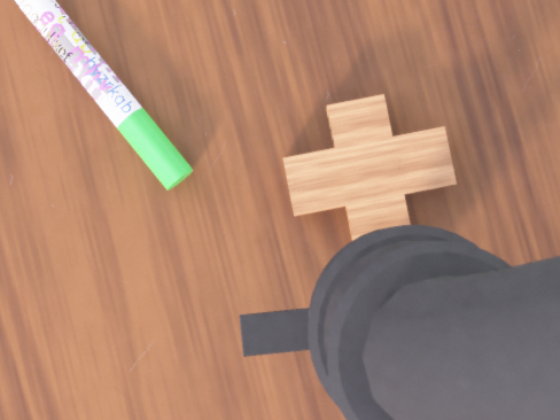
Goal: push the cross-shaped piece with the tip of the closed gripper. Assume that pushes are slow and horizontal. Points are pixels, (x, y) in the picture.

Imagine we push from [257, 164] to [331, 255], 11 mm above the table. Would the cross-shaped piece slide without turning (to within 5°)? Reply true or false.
false

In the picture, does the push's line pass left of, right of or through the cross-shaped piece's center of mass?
Left of it

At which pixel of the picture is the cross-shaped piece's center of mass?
[368, 171]

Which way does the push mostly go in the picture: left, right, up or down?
down
